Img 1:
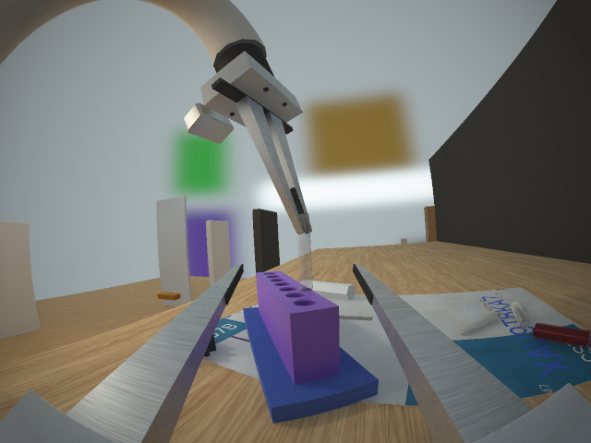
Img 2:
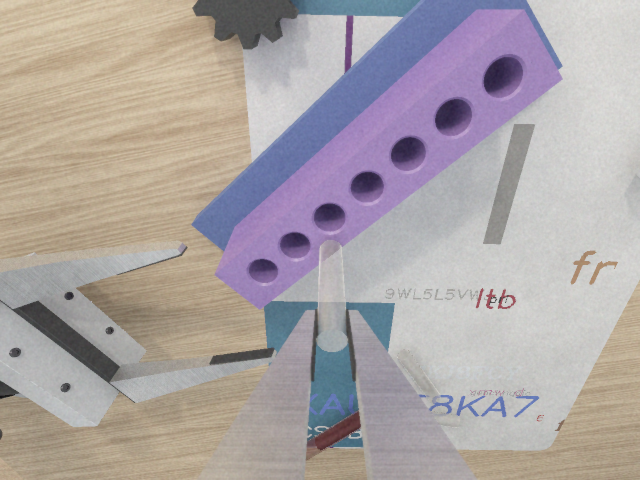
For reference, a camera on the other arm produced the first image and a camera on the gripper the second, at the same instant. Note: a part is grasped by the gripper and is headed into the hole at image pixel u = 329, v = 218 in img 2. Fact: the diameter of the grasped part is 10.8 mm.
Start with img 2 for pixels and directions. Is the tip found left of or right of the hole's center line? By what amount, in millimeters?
Right, 0.3 mm
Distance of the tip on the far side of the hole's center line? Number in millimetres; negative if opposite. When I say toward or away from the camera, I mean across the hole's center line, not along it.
16.0
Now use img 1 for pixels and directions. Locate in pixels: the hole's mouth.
(288, 288)
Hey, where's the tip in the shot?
(306, 289)
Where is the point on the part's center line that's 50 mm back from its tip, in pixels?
(303, 227)
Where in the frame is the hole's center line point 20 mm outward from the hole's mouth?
(287, 265)
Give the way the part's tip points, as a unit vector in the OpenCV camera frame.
[0.06, 1.00, -0.05]
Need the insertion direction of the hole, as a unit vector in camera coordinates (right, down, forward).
[0.06, 1.00, -0.05]
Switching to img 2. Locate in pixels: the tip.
(330, 248)
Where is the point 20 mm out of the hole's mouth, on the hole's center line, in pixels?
(330, 241)
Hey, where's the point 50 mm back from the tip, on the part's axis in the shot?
(331, 319)
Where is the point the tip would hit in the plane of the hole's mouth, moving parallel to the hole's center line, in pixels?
(330, 248)
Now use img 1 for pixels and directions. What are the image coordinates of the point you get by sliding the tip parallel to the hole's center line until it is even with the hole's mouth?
(306, 289)
